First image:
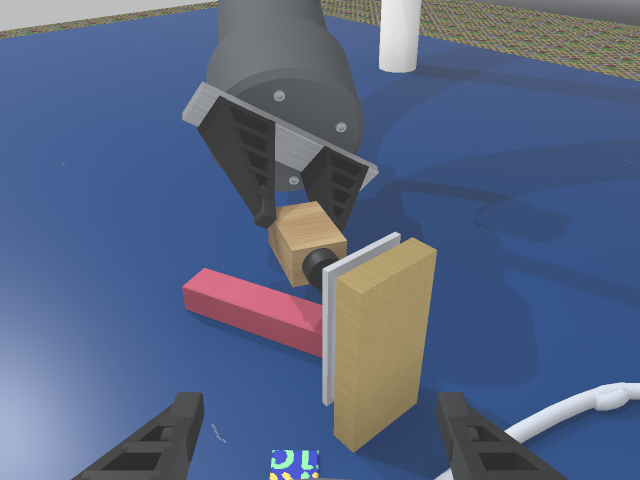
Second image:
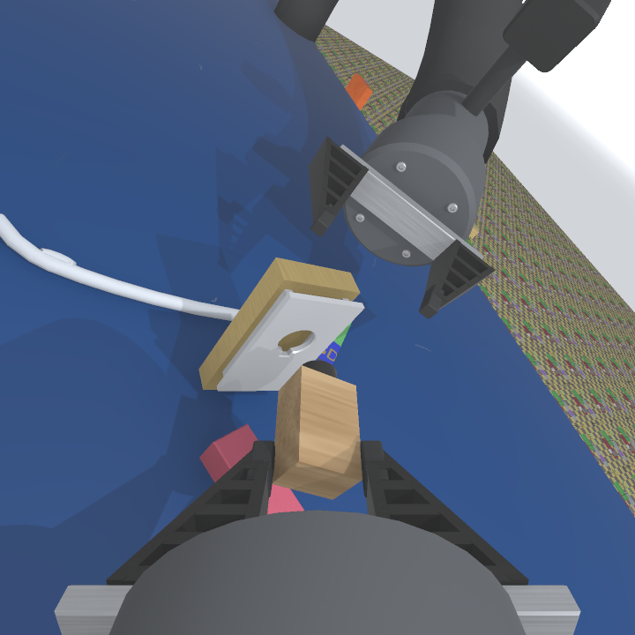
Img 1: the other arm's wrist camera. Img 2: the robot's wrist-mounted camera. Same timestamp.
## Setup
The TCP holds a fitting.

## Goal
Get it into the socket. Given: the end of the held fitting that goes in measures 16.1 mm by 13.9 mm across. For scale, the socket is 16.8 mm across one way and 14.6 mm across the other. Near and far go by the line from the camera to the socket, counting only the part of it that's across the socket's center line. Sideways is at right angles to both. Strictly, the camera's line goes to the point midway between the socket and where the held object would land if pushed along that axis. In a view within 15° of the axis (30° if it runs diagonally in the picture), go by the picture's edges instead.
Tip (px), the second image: (317, 372)
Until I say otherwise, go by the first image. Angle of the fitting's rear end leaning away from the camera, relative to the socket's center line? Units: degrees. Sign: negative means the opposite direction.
15
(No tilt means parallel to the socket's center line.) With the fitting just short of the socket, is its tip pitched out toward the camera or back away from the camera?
Out toward the camera
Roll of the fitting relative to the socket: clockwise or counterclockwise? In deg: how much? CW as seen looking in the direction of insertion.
1° counterclockwise
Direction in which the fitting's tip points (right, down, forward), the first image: [0.34, 0.50, -0.80]
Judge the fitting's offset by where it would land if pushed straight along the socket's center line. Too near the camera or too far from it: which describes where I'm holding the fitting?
Too near the camera.
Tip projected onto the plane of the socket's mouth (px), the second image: (303, 334)
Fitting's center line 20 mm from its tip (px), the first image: (308, 246)
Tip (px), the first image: (326, 274)
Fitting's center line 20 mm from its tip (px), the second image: (317, 421)
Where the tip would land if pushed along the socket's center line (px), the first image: (358, 295)
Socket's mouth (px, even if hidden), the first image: (357, 306)
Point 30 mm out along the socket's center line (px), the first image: (302, 269)
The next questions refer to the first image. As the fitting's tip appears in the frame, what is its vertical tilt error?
Tip tilted down
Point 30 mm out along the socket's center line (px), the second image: (321, 414)
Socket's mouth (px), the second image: (296, 342)
